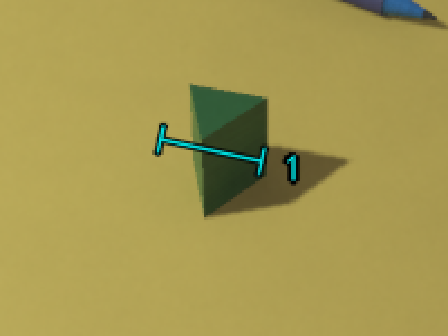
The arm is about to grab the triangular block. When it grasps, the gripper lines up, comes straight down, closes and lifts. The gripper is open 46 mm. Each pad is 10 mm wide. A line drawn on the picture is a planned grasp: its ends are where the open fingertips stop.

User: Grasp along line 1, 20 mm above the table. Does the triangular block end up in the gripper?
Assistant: Yes
